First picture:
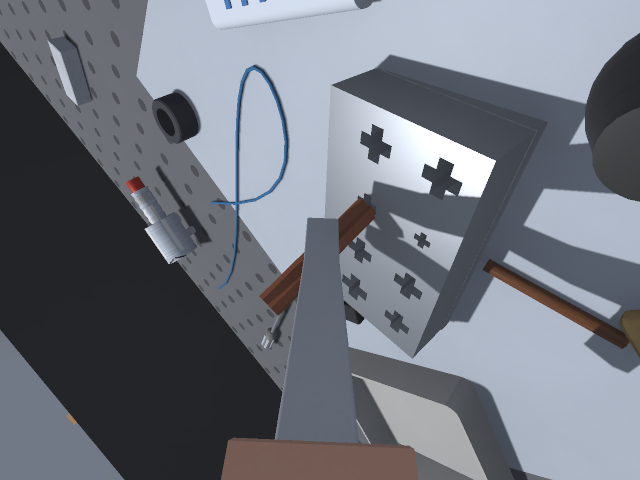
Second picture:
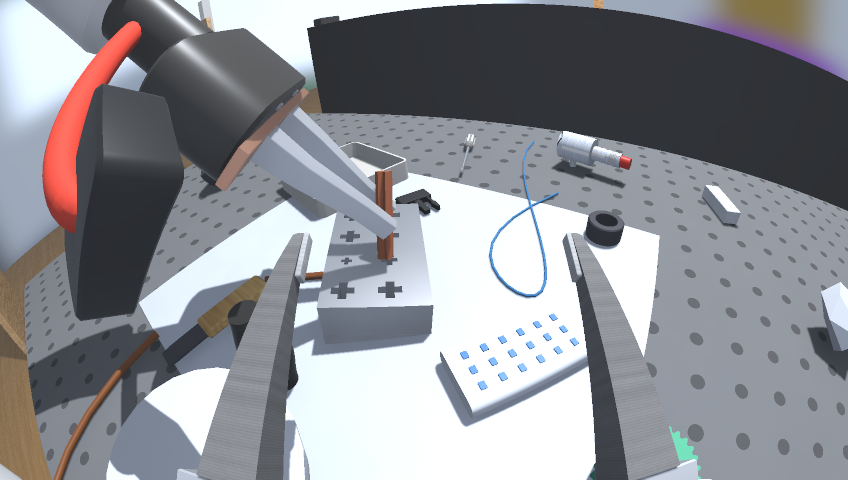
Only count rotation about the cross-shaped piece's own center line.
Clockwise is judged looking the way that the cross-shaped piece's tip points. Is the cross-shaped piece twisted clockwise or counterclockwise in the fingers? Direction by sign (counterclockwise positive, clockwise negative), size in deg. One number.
29
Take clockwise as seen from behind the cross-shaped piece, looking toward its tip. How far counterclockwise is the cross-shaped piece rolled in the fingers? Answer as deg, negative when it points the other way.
29
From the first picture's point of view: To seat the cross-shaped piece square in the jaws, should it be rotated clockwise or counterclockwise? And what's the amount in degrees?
29° clockwise
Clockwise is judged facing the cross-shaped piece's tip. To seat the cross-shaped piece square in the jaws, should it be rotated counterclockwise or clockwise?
Counterclockwise
